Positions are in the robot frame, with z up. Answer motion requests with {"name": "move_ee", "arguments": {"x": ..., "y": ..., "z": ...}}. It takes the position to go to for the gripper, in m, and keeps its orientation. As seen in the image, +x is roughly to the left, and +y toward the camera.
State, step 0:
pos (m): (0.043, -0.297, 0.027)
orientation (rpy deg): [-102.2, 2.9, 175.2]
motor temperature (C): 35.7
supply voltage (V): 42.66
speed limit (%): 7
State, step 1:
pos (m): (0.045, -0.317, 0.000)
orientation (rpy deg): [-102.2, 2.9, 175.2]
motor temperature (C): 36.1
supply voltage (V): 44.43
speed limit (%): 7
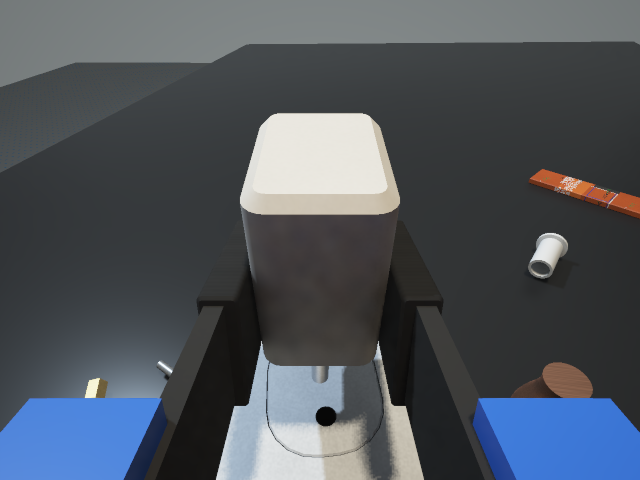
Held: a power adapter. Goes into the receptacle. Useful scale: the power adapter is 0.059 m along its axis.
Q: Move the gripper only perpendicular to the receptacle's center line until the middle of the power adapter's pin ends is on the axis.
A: {"name": "move_ee", "arguments": {"x": 0.045, "y": -0.312, "z": 0.000}}

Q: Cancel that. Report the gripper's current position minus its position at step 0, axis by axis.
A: (0.002, -0.020, -0.027)

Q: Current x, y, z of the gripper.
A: (0.045, -0.317, 0.000)

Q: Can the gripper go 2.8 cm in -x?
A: {"name": "move_ee", "arguments": {"x": 0.017, "y": -0.317, "z": 0.000}}
